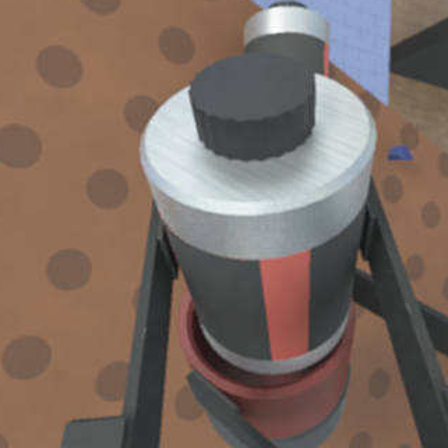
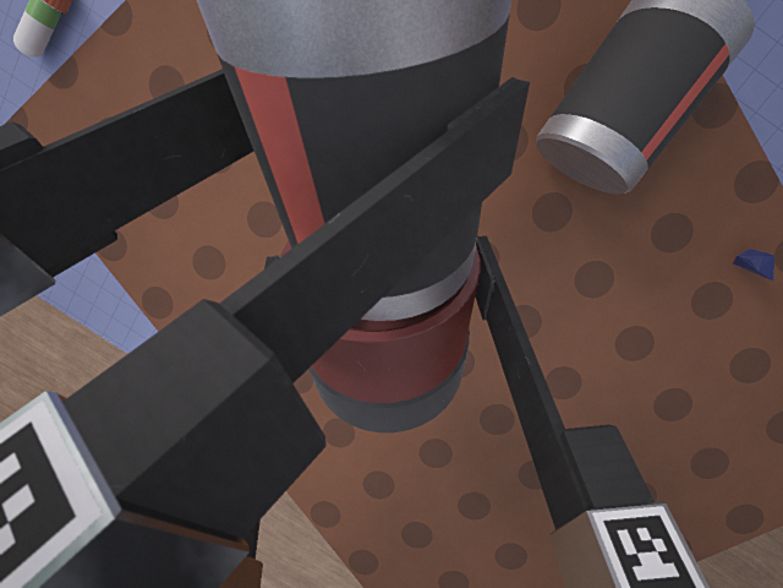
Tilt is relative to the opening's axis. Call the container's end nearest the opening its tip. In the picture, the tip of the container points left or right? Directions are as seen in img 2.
right
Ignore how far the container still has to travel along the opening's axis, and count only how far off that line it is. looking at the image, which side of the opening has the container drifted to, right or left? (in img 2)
right
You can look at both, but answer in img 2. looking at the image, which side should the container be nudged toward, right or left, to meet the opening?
left
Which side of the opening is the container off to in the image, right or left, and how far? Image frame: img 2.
Right, 3 mm
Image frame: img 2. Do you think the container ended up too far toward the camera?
Yes
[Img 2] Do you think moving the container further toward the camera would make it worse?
Yes
